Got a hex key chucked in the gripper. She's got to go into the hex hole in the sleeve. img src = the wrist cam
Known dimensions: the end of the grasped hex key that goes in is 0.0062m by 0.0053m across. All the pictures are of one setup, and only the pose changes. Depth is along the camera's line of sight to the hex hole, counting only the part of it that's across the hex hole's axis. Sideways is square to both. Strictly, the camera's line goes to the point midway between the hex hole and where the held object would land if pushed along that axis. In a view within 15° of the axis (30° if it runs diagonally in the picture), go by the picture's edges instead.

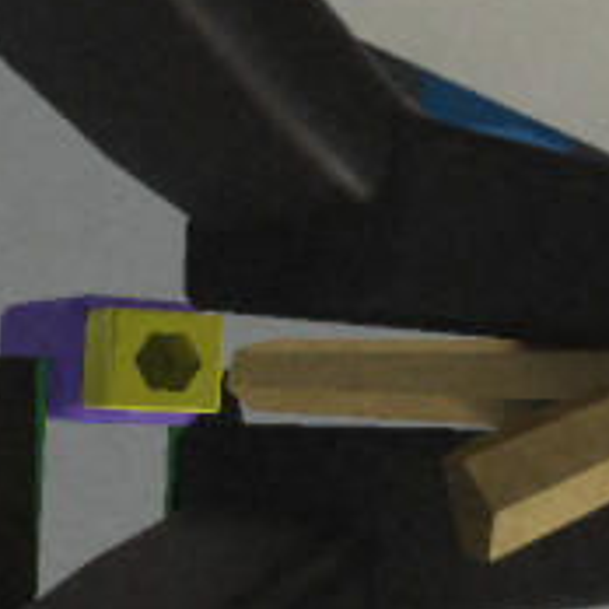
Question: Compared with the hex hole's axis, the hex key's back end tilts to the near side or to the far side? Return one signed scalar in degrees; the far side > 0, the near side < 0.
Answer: +6.7
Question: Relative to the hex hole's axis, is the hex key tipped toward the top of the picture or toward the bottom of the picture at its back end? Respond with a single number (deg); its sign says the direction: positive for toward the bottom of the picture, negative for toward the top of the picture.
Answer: +0.3

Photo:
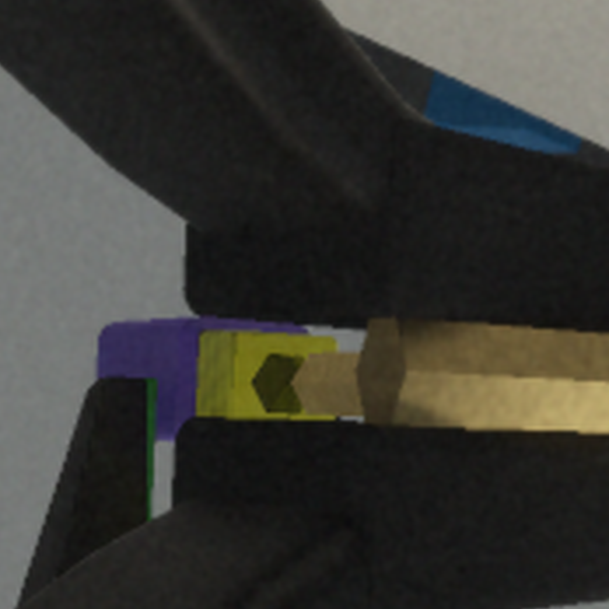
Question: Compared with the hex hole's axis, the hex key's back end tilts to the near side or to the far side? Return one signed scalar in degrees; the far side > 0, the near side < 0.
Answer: -1.5
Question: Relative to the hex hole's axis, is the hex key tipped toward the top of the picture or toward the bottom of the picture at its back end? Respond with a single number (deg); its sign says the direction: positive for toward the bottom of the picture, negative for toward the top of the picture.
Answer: -0.4

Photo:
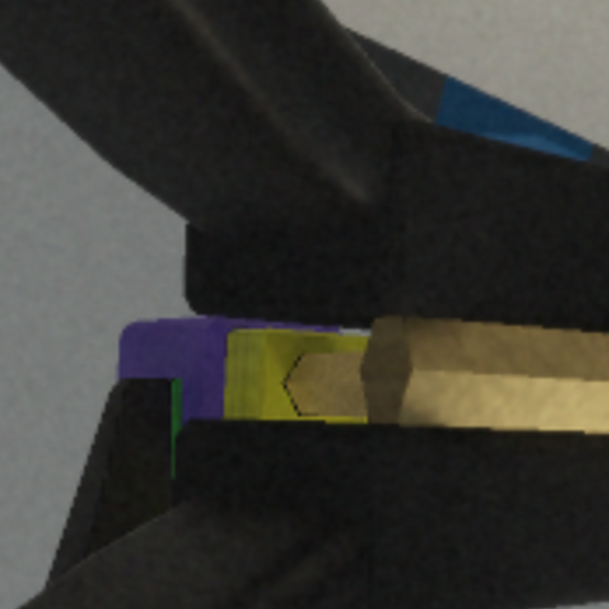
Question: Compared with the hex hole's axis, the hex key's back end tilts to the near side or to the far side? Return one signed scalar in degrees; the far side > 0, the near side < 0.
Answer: -0.5
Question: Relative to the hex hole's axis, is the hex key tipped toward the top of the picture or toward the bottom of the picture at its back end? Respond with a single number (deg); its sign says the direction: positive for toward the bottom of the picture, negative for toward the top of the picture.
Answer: -0.3

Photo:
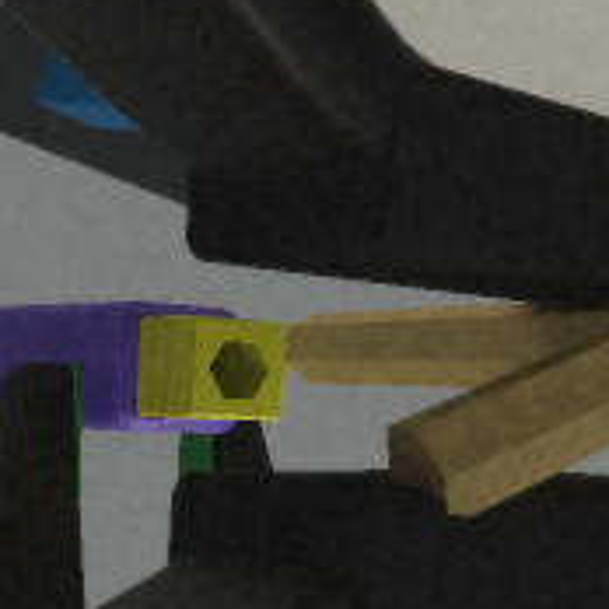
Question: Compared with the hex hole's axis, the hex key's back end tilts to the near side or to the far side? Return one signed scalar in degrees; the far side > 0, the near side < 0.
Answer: -14.1
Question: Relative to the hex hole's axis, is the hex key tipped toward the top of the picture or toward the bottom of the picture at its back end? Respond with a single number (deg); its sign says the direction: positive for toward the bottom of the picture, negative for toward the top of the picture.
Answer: -0.1

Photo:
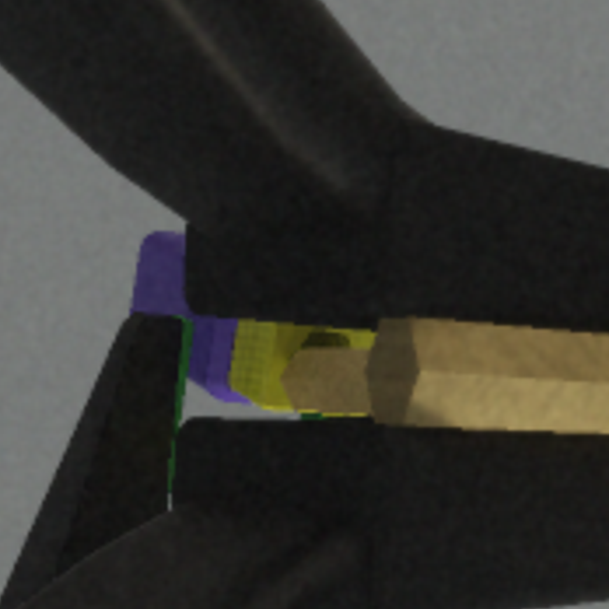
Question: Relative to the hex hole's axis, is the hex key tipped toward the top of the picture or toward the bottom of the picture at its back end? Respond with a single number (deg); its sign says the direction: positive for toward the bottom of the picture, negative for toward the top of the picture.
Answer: -11.3

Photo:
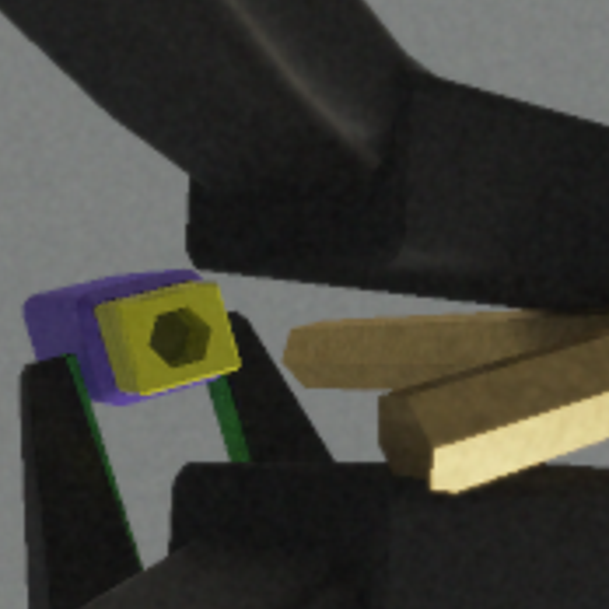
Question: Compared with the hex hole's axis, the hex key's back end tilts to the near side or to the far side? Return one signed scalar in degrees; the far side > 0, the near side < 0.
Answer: +2.3
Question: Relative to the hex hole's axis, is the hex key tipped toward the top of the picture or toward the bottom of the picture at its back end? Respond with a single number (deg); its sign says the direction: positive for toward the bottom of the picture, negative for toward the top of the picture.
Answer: -1.3
